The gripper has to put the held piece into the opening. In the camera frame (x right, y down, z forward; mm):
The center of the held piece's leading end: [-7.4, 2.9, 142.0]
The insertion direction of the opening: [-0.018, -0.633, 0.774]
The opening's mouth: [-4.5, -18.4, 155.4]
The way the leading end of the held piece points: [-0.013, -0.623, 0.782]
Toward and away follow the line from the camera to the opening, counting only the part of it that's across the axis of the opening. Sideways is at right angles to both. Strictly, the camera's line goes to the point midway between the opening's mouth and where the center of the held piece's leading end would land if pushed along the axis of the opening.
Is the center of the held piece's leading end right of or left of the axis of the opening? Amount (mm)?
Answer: left, 2.9 mm
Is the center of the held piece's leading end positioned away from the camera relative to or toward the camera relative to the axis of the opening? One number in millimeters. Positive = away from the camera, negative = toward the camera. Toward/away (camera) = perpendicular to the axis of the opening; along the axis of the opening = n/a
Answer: +8.1
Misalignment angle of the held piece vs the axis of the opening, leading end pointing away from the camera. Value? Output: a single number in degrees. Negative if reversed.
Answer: +0.7
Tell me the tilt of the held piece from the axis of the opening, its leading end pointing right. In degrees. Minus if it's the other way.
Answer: +0.3
